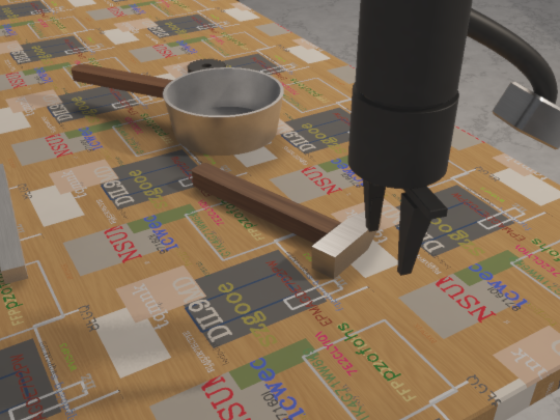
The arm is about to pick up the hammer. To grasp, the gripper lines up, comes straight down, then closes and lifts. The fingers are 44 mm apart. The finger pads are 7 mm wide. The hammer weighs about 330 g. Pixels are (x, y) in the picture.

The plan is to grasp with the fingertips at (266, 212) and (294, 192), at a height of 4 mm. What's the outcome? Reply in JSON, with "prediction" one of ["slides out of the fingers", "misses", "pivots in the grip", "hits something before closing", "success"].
{"prediction": "hits something before closing"}
